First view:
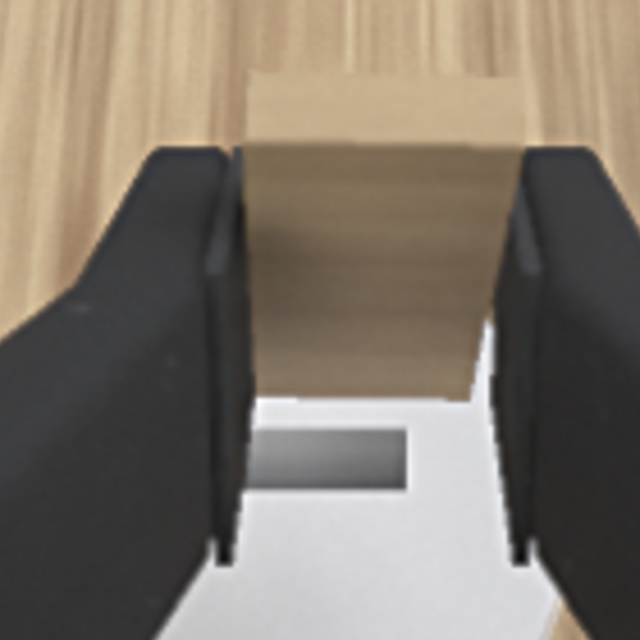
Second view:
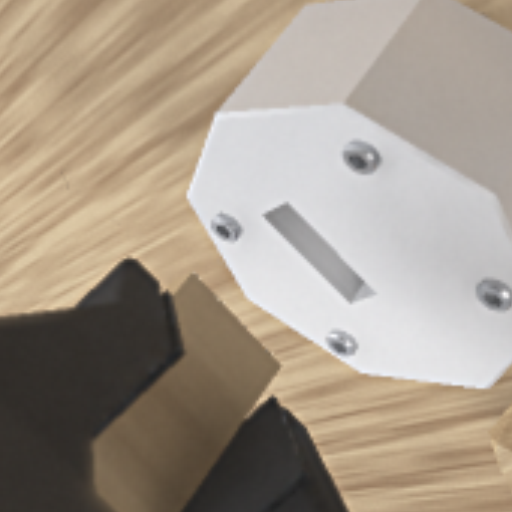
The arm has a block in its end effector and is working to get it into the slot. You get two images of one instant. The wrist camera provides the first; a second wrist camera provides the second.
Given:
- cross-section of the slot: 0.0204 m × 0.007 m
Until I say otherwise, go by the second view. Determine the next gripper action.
Swing the block's rear end 3° to the far side, pivoting on its tip. Shift the block 5.4 mm right and 2.6 mm to the far side. Then push it straight in.
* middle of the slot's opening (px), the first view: [304, 459]
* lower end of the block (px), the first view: [363, 371]
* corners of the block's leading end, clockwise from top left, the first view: [257, 340], [468, 343], [470, 402], [255, 399]
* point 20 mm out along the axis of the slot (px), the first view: [297, 368]
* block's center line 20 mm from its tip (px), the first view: [371, 267]
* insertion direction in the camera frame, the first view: [0.00, 0.51, 0.86]
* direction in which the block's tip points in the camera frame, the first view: [-0.04, 0.47, 0.88]
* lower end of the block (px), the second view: [227, 322]
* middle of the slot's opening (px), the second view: [319, 254]
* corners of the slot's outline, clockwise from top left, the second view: [261, 214], [286, 202], [378, 294], [350, 304]
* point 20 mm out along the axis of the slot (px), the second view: [256, 346]
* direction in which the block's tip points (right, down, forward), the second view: [0.57, -0.60, 0.56]
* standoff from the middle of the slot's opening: 21.0 mm
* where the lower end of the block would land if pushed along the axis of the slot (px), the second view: [295, 226]
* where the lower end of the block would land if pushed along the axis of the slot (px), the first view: [364, 466]
